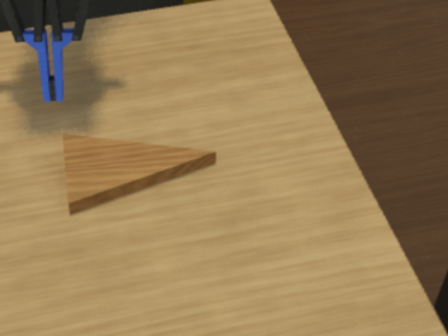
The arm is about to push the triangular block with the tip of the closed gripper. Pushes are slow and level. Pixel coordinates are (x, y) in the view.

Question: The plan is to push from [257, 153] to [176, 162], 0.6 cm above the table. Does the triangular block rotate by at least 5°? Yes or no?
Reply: No
